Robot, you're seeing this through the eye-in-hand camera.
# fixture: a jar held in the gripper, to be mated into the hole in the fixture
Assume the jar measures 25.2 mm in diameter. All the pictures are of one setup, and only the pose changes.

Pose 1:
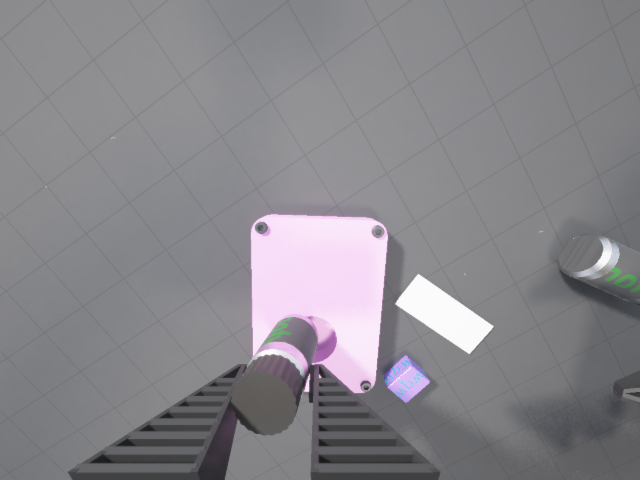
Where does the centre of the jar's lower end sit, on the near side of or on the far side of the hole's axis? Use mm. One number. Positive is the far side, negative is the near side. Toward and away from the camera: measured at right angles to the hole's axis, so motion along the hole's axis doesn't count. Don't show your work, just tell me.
-3.7

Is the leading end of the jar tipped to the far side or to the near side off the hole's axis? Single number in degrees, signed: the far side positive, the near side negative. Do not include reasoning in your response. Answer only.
5

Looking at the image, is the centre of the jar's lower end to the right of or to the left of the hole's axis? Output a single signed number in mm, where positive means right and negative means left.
-8.5
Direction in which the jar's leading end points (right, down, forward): [0.12, -0.09, 0.99]

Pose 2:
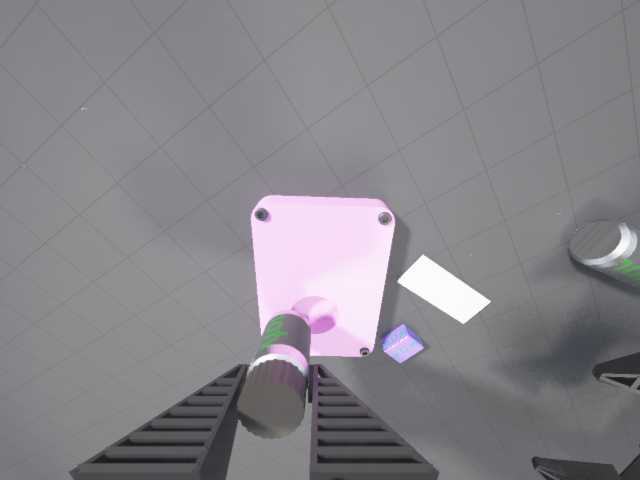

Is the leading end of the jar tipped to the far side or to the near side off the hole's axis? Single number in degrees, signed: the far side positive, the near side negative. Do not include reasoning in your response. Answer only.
15

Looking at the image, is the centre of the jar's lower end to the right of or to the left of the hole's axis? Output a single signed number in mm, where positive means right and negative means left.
-14.1
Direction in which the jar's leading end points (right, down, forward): [0.00, -0.19, 0.98]

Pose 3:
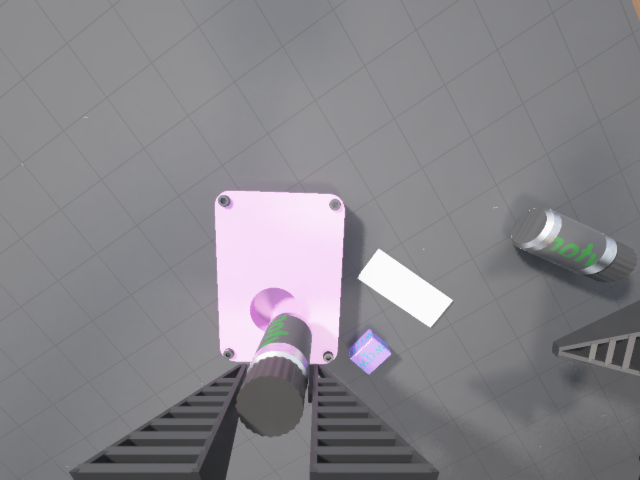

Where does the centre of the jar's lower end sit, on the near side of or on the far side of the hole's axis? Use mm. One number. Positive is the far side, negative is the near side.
4.5

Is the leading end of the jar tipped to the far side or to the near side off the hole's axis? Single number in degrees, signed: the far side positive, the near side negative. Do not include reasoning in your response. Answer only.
2

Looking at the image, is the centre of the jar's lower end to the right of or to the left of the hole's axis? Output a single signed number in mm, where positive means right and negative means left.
11.9
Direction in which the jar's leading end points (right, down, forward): [0.02, -0.13, 0.99]
